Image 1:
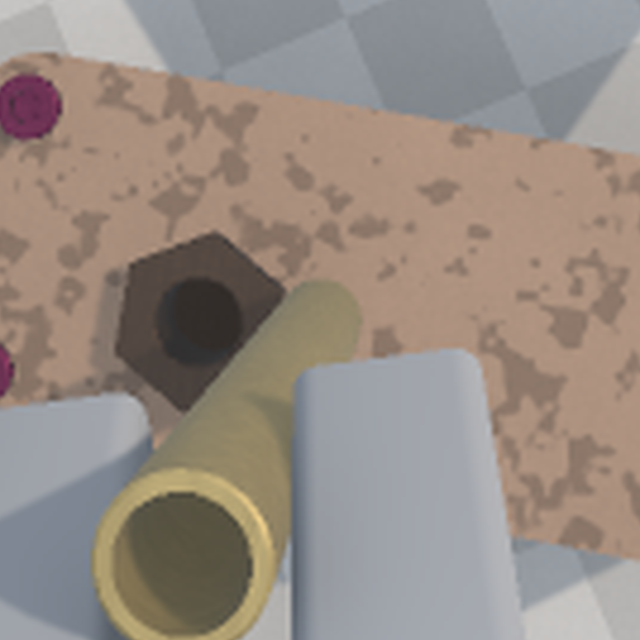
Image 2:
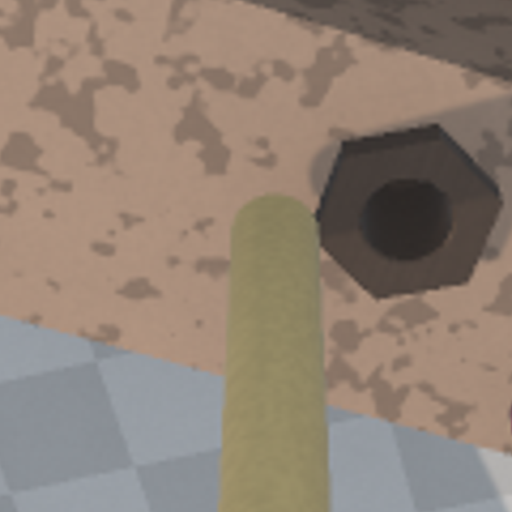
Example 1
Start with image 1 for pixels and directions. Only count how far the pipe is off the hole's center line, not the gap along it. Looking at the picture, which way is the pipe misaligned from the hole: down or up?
Up

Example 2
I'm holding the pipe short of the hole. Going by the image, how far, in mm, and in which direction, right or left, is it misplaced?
11.6 mm, right
